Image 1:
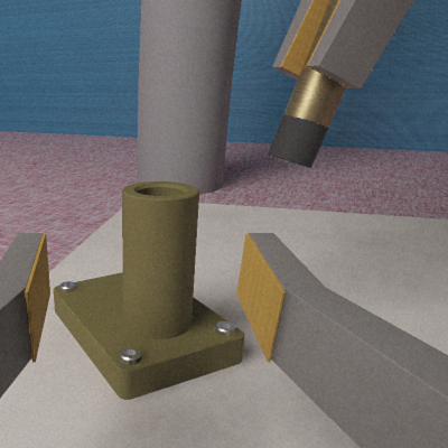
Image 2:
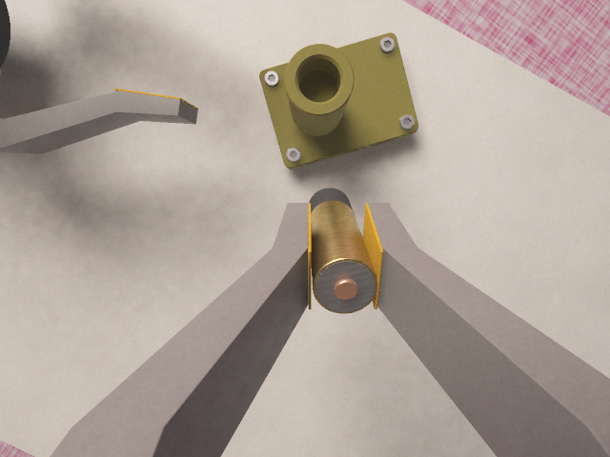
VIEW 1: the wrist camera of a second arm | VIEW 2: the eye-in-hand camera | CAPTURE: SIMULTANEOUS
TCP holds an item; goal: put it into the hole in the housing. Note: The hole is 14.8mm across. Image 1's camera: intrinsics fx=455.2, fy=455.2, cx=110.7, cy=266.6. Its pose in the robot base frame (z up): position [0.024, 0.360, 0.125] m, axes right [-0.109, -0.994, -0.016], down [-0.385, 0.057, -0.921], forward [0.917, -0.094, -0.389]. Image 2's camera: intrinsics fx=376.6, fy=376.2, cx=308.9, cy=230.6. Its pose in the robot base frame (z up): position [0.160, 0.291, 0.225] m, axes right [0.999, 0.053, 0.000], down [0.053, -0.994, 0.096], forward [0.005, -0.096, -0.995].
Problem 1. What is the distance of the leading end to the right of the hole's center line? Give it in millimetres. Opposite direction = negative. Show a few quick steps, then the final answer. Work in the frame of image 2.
Leading end at [329, 207], hole at [319, 79]
Gap along the axis ≈ 6.0 mm
Pushed straight in, it lands at [328, 207]
Its miss has a component of 9.3 px to the right
Scale that way ≈ 2.87 px/mm
Offset = 9.3 / 2.87 = 3.2 mm
=> 3.2
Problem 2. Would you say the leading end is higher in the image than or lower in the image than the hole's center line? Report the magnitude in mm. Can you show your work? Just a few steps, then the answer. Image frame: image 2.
Leading end at [329, 207], hole at [319, 79]
Gap along the axis ≈ 6.0 mm
Pushed straight in, it lands at [328, 207]
Its miss has a component of 127.5 px toward the bottom of the picture
Scale that way ≈ 2.92 px/mm
Offset = 127.5 / 2.92 = 43.7 mm
=> lower, 43.7 mm
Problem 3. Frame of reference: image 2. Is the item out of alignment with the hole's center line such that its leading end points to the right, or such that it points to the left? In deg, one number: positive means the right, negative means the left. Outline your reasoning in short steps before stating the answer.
Leading end at [329, 207]
50 mm back along its center line: [345, 287]
If it were straight, that would be at [341, 216]
The difference has a component of 5.6 px to the right
At about 4.73 px/mm, that's 5.6 / 4.73 = 1.2 mm
Its back end leans asin(1.2 / 50) = 1° that way, so its leading end points to the left
=> -1
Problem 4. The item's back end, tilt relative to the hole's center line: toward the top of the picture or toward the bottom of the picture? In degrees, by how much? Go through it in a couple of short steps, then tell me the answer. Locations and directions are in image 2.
Leading end at [329, 207]
50 mm back along its center line: [345, 287]
If it were straight, that would be at [341, 216]
The difference has a component of 73.6 px toward the bottom of the picture
At about 4.68 px/mm, that's 73.6 / 4.68 = 15.7 mm
Its back end leans asin(15.7 / 50) = 18° that way, so its leading end points toward the top of the picture
=> down, 18°
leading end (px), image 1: [288, 161]
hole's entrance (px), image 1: [160, 189]
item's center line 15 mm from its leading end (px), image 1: [308, 115]
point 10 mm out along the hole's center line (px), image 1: [161, 156]
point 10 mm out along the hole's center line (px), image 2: [320, 69]
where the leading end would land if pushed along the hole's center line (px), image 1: [286, 180]
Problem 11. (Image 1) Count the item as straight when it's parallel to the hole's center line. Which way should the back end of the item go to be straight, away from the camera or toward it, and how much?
Toward the camera, 9 degrees.
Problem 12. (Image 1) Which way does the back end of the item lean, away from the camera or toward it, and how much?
Away from the camera, 9 degrees.
